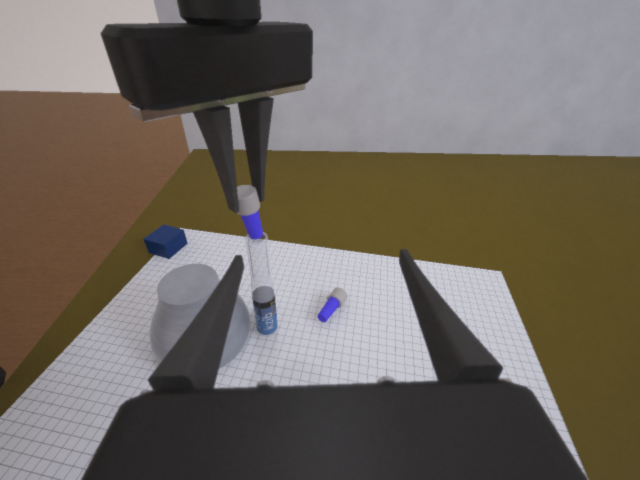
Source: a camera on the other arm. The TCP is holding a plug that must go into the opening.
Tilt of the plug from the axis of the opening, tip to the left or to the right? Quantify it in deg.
8 degrees right
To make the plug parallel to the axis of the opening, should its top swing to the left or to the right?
right
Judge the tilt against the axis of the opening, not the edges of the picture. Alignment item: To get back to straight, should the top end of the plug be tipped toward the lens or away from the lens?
The top end should be tipped 5° away from the lens.
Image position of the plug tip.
x=256, y=234
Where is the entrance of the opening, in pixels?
x=256, y=237
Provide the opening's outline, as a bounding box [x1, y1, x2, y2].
[247, 232, 265, 243]
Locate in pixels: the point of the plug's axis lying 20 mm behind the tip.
x=250, y=216
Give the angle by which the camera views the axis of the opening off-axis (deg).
54
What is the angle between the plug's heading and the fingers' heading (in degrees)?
9
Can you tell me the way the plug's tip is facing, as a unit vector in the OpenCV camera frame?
[0.08, 0.72, 0.69]
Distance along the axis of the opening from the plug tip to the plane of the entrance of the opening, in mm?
2.9 mm
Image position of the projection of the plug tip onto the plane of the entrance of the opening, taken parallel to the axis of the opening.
x=256, y=237
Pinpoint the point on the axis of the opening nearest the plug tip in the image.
x=256, y=234
